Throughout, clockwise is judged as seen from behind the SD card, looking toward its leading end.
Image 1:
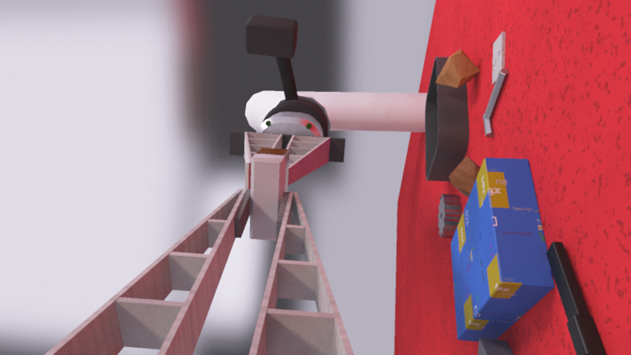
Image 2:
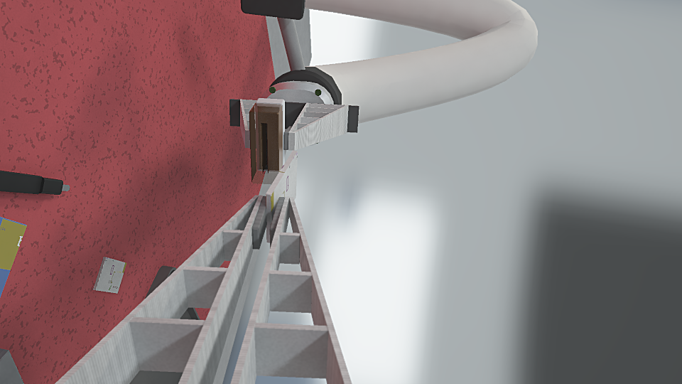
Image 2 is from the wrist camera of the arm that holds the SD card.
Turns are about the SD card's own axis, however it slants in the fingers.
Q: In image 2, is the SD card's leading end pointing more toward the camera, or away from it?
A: away

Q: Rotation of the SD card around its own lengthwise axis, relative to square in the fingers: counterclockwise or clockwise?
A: clockwise

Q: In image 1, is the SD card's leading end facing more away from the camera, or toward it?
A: toward
